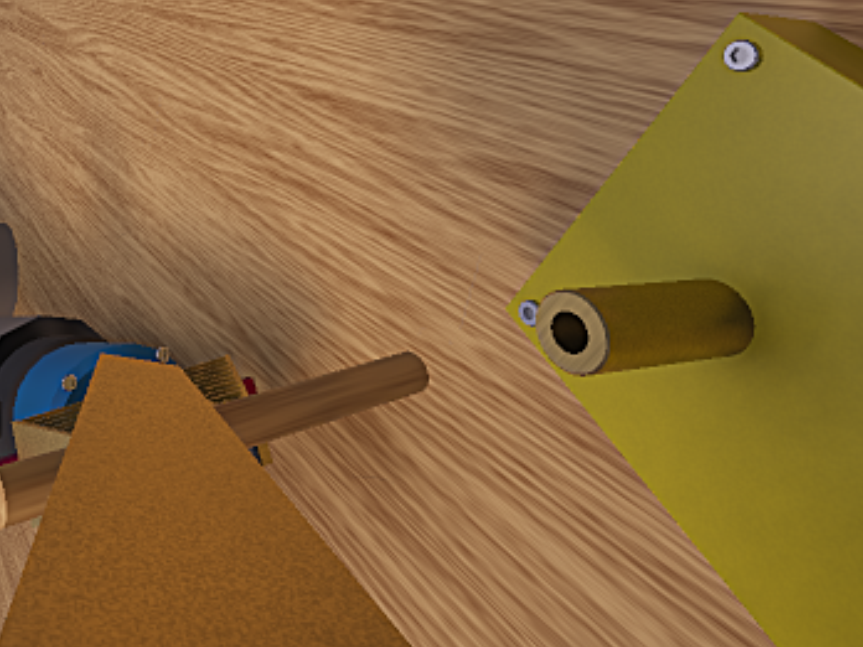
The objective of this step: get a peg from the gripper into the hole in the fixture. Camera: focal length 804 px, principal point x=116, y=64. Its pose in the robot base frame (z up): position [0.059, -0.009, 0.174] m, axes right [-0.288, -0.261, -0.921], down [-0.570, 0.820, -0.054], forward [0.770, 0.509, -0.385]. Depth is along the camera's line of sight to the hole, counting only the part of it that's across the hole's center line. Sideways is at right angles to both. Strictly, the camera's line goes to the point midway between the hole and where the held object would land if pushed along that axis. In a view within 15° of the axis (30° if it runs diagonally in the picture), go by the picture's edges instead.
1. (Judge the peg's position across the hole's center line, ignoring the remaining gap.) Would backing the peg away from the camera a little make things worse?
Yes

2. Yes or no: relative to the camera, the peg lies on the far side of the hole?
Yes

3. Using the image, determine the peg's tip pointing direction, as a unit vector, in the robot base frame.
[0.15, 0.04, -0.99]

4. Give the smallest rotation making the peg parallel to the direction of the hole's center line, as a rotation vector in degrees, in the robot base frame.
[-2, 9, 0]

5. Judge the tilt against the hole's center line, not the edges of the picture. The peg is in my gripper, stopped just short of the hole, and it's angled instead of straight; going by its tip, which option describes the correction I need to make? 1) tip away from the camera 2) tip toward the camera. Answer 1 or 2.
2

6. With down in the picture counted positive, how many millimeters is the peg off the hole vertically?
3.0 mm

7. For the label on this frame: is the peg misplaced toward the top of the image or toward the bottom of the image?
Bottom

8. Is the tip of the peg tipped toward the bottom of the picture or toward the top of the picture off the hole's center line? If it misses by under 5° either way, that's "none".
up

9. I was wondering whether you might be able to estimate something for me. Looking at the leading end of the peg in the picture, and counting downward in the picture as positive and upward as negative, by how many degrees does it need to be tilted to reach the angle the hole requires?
+6°

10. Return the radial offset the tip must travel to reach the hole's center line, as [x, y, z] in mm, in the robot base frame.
[1.0, -4.1, 0.0]
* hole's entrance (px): x=569, y=332
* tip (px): x=412, y=371
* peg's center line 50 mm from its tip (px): x=113, y=462
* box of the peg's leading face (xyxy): [396, 351, 428, 392]
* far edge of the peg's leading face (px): x=397, y=373
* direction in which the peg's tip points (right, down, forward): [0.86, 0.00, 0.52]
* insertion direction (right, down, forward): [0.92, 0.05, 0.39]
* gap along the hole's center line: 29.9 mm
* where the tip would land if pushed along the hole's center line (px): x=559, y=354
